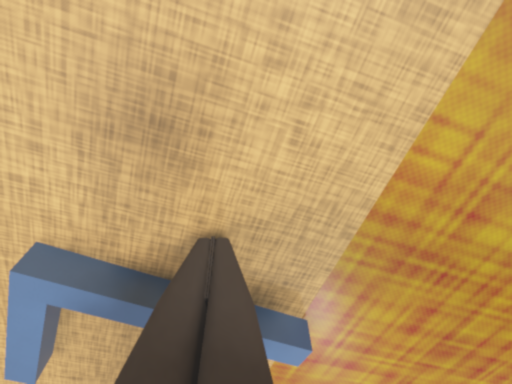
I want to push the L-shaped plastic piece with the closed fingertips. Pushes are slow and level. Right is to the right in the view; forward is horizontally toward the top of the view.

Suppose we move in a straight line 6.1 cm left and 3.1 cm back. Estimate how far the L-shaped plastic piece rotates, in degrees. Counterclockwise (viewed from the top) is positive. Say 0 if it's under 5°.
11
